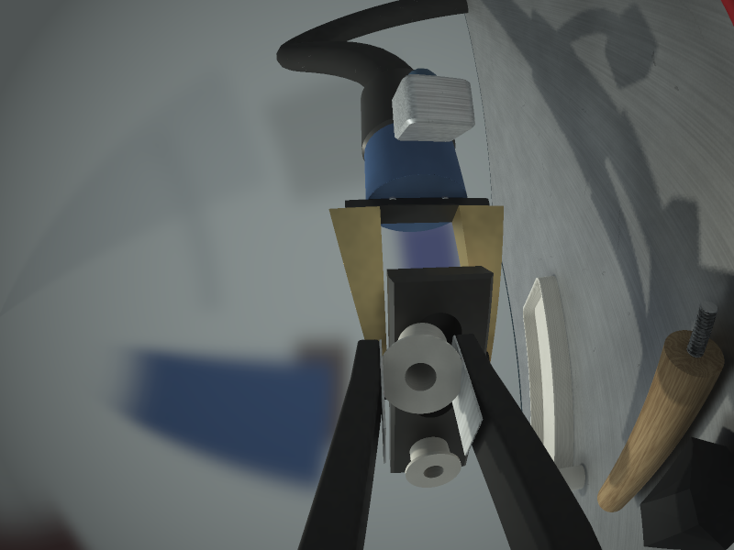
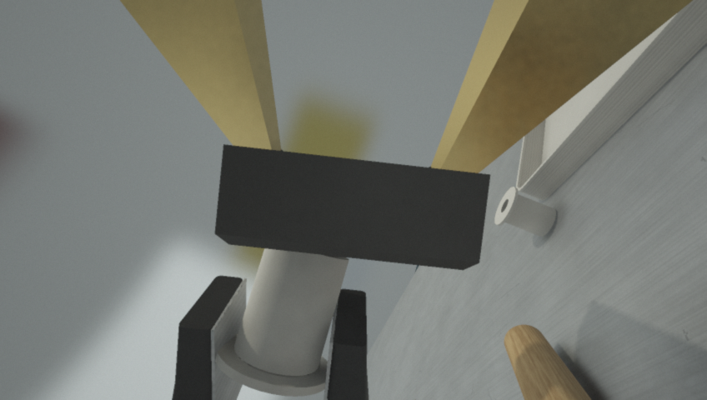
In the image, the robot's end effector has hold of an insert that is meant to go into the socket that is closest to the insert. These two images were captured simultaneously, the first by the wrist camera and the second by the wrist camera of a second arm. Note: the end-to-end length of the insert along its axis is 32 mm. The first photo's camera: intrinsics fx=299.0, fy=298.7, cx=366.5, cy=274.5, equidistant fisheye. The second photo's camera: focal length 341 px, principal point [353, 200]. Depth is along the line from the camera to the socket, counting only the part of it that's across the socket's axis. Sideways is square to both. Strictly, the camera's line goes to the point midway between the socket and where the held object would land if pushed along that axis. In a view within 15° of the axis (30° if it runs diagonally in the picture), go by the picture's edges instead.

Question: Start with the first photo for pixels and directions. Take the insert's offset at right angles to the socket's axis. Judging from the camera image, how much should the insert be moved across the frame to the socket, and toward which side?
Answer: 8.8 mm toward the right
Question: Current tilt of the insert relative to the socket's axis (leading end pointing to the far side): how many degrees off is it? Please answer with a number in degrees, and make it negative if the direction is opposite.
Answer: 10.6
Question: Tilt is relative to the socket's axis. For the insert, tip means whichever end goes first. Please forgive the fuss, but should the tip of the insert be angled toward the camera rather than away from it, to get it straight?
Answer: Yes
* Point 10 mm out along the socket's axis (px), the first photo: [443, 345]
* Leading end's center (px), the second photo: [309, 248]
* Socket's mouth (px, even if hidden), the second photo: [340, 236]
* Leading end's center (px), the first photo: [422, 346]
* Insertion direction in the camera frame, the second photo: [0.11, -0.99, -0.03]
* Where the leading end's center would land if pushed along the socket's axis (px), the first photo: [420, 342]
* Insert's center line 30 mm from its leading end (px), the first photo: [420, 375]
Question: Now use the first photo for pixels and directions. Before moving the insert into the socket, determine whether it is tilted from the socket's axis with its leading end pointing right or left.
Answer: Right
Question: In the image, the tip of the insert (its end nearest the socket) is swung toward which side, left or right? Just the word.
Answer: right
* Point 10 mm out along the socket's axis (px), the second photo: [336, 273]
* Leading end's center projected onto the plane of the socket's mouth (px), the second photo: [311, 231]
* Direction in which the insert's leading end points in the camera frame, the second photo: [0.28, -0.96, 0.10]
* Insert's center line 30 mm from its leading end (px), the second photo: [276, 357]
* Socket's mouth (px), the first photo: [438, 335]
